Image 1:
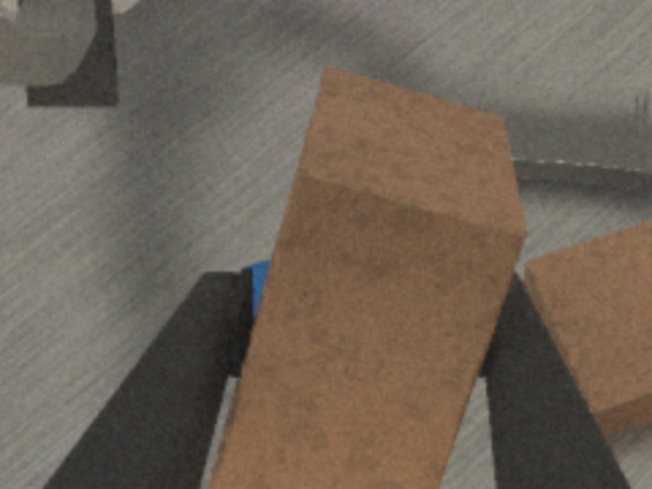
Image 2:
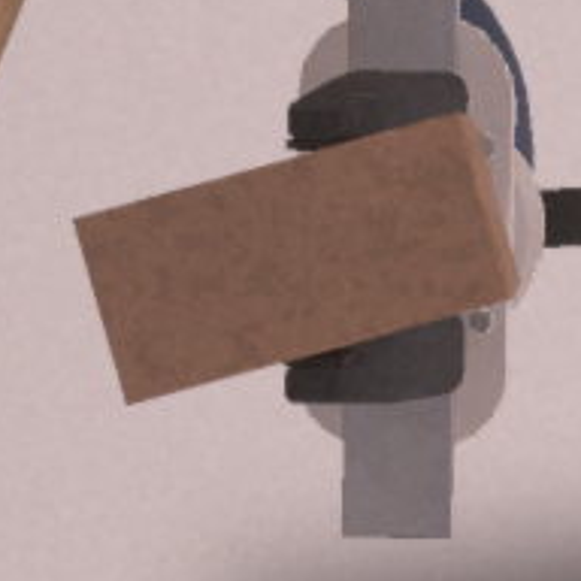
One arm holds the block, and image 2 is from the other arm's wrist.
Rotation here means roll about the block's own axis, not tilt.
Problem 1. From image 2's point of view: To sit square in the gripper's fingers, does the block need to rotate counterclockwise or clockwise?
Clockwise
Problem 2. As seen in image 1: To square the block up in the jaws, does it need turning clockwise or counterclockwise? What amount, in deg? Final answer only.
Counterclockwise, 17°
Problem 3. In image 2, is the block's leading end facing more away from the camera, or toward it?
Toward
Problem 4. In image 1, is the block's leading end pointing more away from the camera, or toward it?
Away
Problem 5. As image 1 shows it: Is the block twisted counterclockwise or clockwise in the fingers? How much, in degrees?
Clockwise, 17°
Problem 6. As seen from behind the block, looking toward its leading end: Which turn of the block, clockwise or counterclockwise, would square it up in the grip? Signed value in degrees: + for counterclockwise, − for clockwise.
17
